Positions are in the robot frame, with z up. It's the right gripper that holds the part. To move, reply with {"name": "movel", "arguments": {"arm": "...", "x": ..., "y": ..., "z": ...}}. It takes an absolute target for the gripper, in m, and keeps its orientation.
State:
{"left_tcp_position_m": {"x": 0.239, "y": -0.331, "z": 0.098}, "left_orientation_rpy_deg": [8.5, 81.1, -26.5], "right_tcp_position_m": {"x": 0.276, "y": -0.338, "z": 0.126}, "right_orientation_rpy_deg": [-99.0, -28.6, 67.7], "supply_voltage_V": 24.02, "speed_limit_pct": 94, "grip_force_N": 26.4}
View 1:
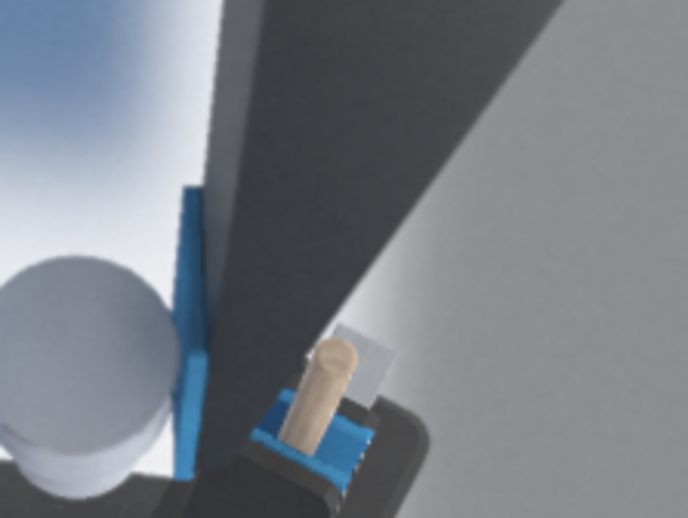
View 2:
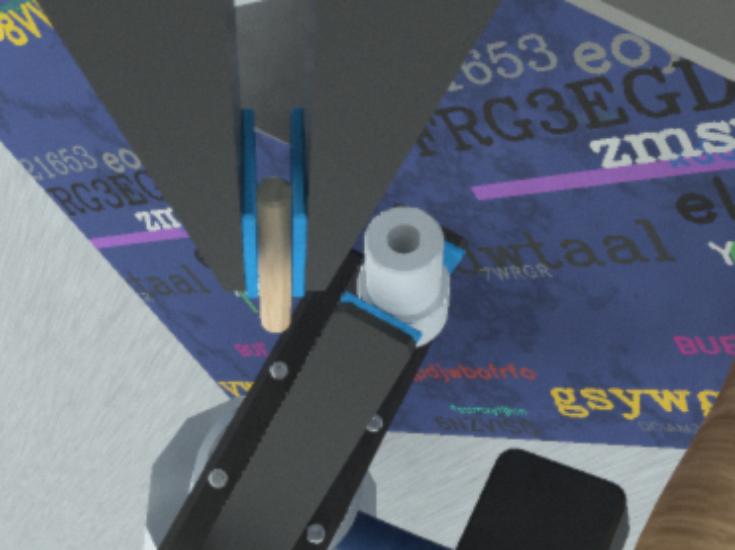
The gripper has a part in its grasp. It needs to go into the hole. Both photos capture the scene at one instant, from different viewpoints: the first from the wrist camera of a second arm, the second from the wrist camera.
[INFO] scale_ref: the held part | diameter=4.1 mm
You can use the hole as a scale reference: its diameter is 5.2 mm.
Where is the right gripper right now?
{"x": 0.276, "y": -0.338, "z": 0.126}
